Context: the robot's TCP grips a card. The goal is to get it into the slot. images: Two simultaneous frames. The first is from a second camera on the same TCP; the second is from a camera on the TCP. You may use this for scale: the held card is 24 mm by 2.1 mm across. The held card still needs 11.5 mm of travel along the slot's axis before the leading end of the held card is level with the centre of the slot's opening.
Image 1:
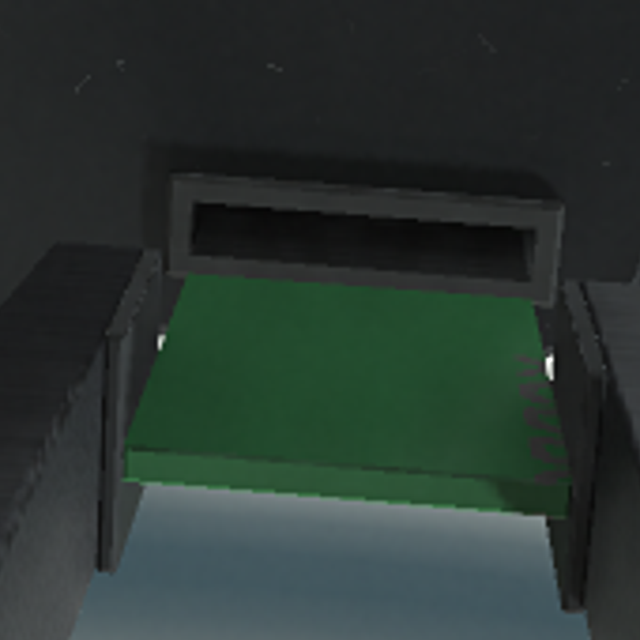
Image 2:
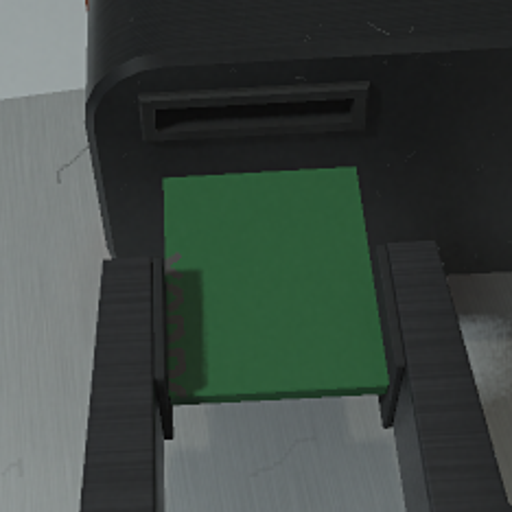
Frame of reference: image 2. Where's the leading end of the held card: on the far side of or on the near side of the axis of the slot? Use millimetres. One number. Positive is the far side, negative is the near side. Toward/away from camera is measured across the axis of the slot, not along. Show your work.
Image 2: leading end at (259, 177), slot at (253, 116)
Image 1: leading end at (357, 299), slot at (361, 242)
Let g be the gap along the axis, d the offset away from image 2's camera, and s the offset to the right in image 2
s ≈ 0.0 mm
In image 2 it looks 7.5 mm out along the axis: 0.7 g + 0.71 d = 7.5
In image 1 it looks 4.0 mm out along the axis: 0.28 g - 0.96 d + 0.06 s = 4.0
Solving: g = 11.5 mm, d = -0.8 mm
Final answer: -0.8
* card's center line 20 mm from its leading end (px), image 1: (350, 402)
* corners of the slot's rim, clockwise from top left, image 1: (191, 201), (537, 228), (531, 282), (188, 255)
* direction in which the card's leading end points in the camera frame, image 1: [0.09, -0.23, 0.97]
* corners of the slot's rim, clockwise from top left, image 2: (153, 109), (354, 98), (351, 122), (155, 133)
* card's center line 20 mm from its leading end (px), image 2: (270, 306)
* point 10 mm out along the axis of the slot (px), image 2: (258, 172)
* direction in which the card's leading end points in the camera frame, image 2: [-0.03, -0.84, 0.54]
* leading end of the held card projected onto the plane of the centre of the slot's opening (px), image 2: (253, 111)
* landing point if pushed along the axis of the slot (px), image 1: (360, 253)
